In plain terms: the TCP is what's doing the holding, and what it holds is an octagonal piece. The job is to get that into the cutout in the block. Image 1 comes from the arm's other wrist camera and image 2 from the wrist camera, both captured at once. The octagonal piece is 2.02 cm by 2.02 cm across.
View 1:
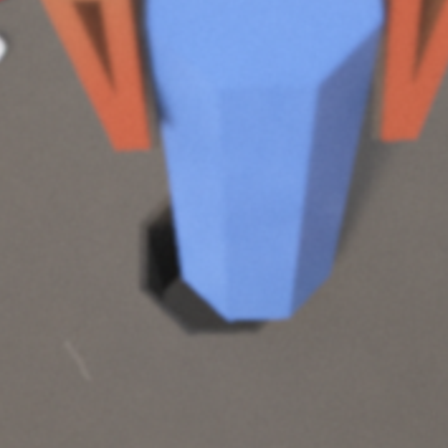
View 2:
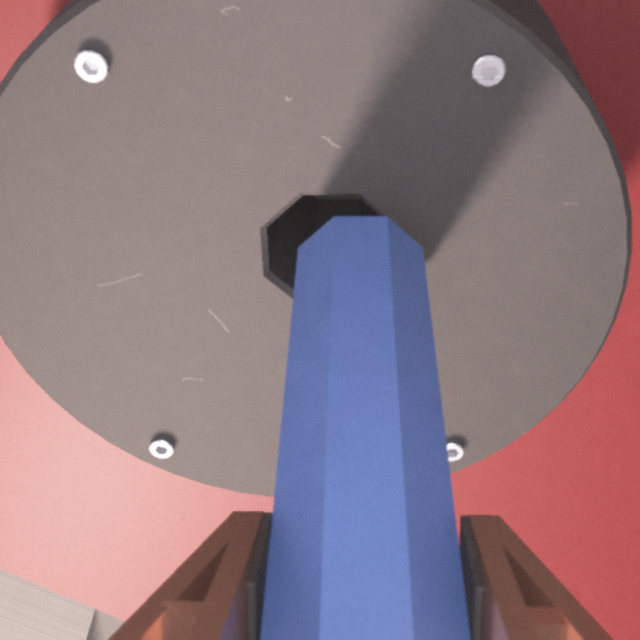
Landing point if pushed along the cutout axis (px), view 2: [360, 256]
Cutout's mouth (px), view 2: [330, 253]
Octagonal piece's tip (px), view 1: [255, 247]
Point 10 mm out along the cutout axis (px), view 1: [218, 231]
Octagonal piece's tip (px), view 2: [360, 268]
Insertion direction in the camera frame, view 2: [0.00, -0.58, 0.82]
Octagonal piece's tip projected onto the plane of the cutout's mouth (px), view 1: [255, 255]

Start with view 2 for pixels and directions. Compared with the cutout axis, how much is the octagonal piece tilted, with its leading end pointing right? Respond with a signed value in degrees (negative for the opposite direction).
-1.0

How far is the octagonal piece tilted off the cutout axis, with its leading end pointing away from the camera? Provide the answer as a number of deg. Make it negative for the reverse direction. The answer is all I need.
+0.4
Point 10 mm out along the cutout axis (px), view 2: [328, 288]
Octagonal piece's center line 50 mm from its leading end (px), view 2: [363, 510]
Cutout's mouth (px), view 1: [220, 252]

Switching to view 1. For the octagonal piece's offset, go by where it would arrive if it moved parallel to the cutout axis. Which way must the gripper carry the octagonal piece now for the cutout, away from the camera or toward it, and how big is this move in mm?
Away from the camera, 1 mm.

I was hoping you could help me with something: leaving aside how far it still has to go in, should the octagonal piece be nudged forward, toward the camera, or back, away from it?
back

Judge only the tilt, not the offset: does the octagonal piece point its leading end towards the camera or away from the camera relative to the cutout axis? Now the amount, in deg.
Towards, 0.3°
